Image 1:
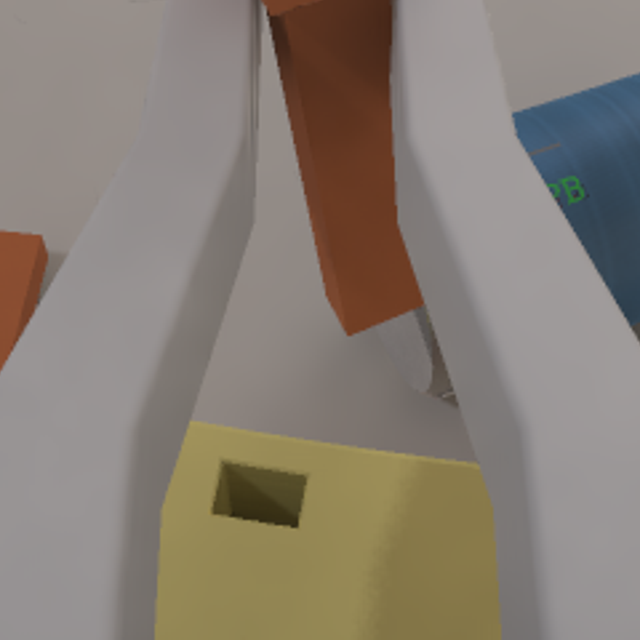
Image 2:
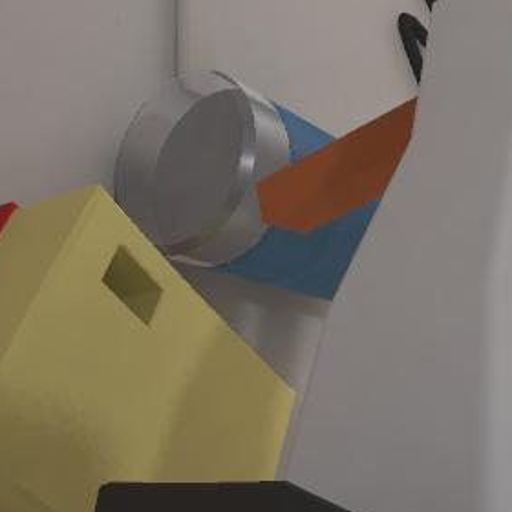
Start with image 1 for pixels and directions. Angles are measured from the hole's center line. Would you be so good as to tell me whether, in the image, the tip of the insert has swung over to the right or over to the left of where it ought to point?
It has swung 8° over to the right.
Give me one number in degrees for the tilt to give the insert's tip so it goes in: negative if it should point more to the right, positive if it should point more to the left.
+8°
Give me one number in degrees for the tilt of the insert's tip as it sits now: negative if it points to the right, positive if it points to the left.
-8°
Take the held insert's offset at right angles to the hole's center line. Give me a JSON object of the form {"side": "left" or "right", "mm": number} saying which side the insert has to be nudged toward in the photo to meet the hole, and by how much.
{"side": "left", "mm": 15.4}
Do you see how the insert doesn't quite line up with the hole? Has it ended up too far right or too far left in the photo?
It's ended up too far right.
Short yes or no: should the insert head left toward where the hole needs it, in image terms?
Yes
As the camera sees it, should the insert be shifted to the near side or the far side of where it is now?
the near side
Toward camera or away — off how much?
22.4 mm away from the camera.
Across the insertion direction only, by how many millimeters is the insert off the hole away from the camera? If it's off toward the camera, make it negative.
+22.4 mm
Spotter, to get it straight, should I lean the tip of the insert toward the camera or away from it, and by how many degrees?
Away from the camera, 7°
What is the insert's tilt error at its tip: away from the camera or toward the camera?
The tip is off by 7° toward the camera.
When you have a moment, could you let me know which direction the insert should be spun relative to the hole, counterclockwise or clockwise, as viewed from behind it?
Clockwise
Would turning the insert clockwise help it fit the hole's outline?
Yes.
